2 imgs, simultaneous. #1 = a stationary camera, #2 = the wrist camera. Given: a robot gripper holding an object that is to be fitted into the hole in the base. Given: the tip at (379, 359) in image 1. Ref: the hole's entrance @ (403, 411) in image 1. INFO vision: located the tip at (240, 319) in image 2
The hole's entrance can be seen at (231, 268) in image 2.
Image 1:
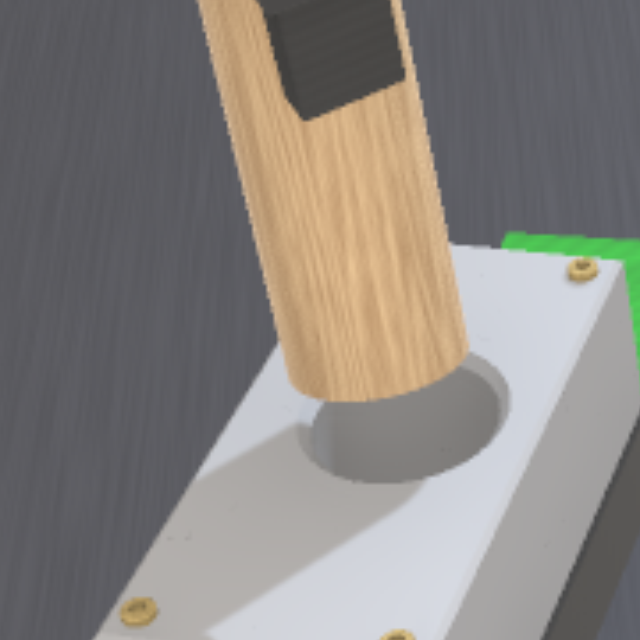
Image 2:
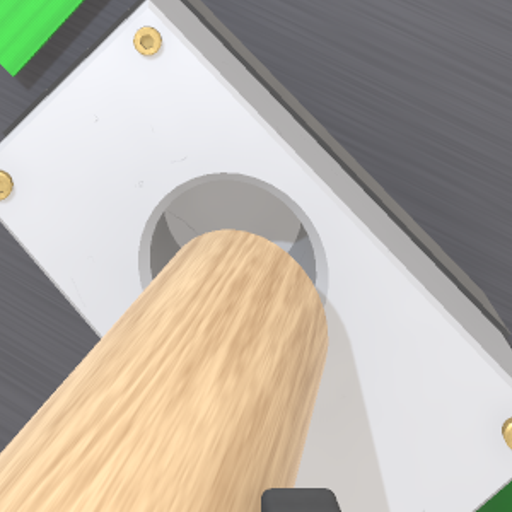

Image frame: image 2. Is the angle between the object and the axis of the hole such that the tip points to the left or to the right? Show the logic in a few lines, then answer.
Tip at (240, 319)
30 mm back along its center line: (192, 410)
If it were straight, that would be at (242, 439)
The difference has a component of 50.6 px to the left
At about 7.77 px/mm, that's 50.6 / 7.77 = 6.5 mm
Its tail end leans asin(6.5 / 30) = 13° that way, so its tip points to the right
Answer: right
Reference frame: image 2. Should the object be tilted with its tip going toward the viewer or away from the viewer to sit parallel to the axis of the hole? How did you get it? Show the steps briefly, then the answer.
Tip at (240, 319)
30 mm back along its center line: (192, 410)
If it were straight, that would be at (242, 439)
The difference has a component of 18.1 px toward the viewer
At about 7.95 px/mm, that's 18.1 / 7.95 = 2.3 mm
Its tail end leans asin(2.3 / 30) = 4° that way, so its tip points away from the viewer
Answer: toward
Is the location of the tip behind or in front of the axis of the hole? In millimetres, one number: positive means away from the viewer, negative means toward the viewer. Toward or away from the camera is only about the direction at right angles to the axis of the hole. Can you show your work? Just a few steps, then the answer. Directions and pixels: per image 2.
Image 2: tip at (240, 319), hole at (231, 268)
Image 1: tip at (379, 359), hole at (403, 411)
Let g be the gap along the axis, d the offset away from image 2's camera, and s the offset to the right in image 2
s ≈ 1.4 mm
In image 2 it looks 7.5 mm out along the axis: 0.4 g + 0.92 d - 0.01 s = 7.5
In image 1 it looks 8.9 mm out along the axis: 0.78 g - 0.18 d - 0.6 s = 8.9
Solving: g = 13.1 mm, d = 2.5 mm
Answer: +2.5
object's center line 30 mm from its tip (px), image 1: (340, 183)
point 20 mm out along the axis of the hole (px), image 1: (381, 315)
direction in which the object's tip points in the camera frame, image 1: [0.10, 0.88, 0.47]
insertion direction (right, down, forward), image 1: [0.04, 0.75, 0.66]
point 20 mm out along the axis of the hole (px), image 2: (231, 325)
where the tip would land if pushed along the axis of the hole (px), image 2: (239, 283)
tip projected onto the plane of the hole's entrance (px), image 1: (393, 422)
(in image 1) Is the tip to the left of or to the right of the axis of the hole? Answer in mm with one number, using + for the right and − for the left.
-1.9
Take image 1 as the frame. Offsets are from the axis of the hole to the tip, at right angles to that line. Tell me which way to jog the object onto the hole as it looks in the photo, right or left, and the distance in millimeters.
Right, 1.9 millimeters
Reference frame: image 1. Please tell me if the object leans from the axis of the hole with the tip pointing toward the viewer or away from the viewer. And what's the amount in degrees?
toward, 13°
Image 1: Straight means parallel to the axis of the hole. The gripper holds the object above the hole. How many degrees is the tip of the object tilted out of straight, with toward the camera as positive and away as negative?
+13°
